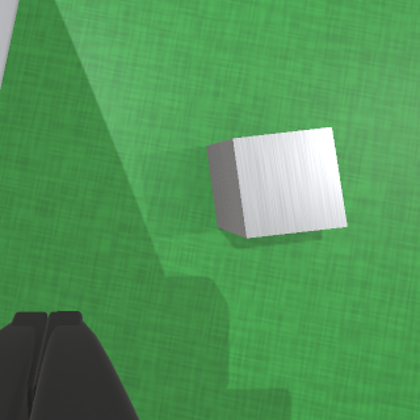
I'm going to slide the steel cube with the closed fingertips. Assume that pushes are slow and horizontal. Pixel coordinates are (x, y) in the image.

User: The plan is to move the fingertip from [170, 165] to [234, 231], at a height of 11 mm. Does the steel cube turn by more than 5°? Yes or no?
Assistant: Yes
